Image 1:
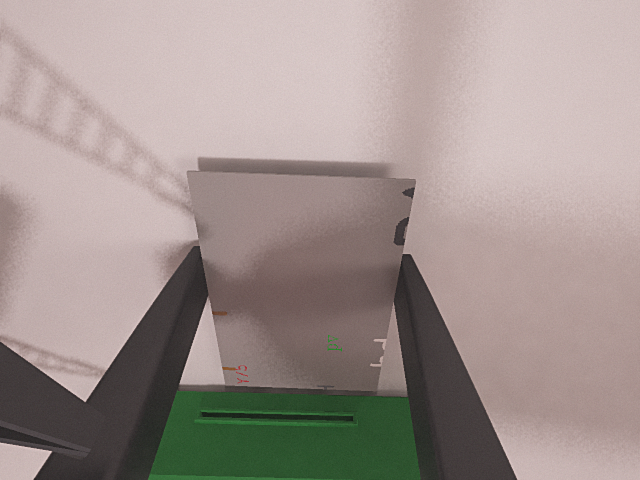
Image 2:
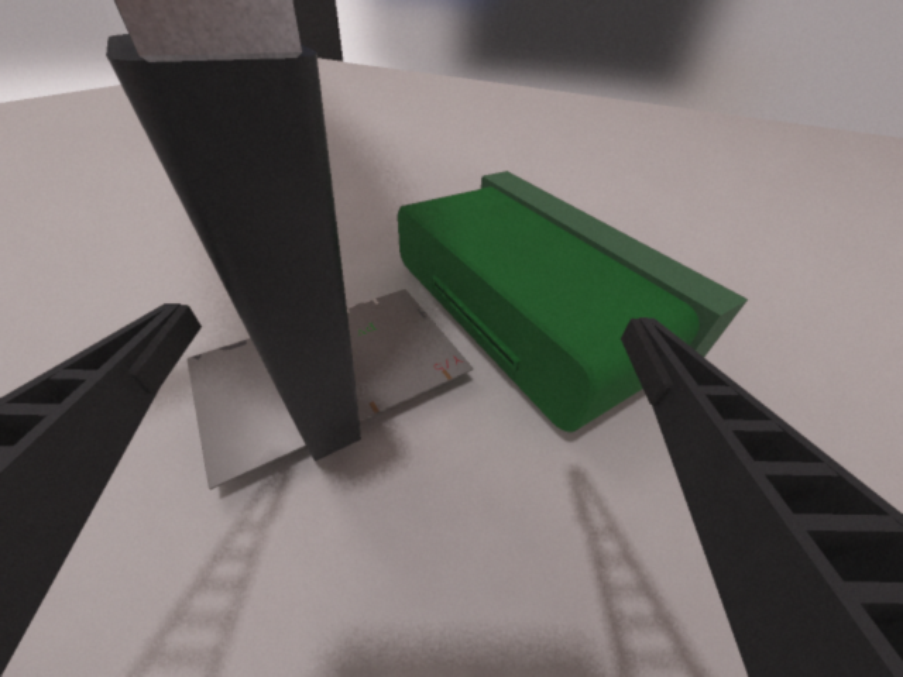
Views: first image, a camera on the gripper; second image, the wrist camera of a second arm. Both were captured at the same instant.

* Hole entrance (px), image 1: (276, 415)
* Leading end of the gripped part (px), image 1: (301, 387)
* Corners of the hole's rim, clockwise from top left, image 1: (202, 411), (351, 415), (351, 420), (201, 416)
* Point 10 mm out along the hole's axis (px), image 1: (275, 400)
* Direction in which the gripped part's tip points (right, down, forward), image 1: [-0.03, 0.79, 0.61]
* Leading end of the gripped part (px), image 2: (436, 325)
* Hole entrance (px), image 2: (468, 319)
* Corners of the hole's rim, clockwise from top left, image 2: (433, 282), (512, 361), (511, 365), (433, 285)
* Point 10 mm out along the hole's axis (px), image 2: (446, 327)
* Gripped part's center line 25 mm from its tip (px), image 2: (379, 346)
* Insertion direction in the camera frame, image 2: [0.85, -0.34, 0.41]
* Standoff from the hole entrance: 10 mm
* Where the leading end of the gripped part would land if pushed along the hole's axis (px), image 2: (456, 317)
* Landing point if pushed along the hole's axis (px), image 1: (301, 402)
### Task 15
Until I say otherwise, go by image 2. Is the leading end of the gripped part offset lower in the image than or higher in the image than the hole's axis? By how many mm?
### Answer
Higher, 2 mm
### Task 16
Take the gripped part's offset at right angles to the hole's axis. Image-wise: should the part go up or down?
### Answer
Down
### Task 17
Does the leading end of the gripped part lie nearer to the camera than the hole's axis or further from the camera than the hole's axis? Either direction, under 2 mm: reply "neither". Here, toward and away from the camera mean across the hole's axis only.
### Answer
Further
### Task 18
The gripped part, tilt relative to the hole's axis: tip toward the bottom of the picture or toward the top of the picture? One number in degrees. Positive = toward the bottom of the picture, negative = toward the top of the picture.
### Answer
0
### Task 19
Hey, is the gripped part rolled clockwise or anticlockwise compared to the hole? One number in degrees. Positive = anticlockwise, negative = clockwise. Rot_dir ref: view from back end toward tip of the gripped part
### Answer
-1
